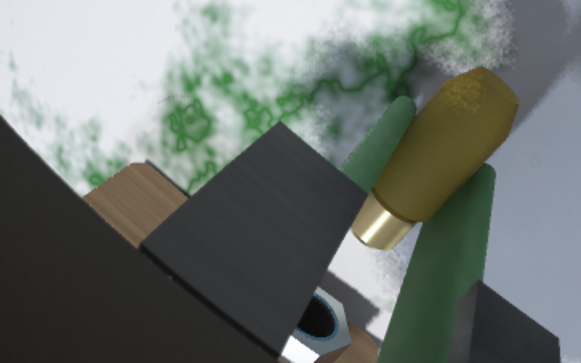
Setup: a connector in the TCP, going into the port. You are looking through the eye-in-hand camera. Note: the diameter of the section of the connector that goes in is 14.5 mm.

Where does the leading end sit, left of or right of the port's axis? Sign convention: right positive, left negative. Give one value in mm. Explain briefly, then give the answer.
Leading end at (366, 232), port at (310, 313)
Gap along the axis ≈ 30.3 mm
Pushed straight in, it lands at (303, 308)
Its miss has a component of 8.8 px left
Scale that way ≈ 3.88 px/mm
Offset = 8.8 / 3.88 = 2.3 mm
Answer: -2.3

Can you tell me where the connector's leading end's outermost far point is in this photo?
(373, 224)

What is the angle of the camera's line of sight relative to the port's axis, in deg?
50°

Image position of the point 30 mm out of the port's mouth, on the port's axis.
(373, 239)

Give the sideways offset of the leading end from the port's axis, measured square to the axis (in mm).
2.3 mm
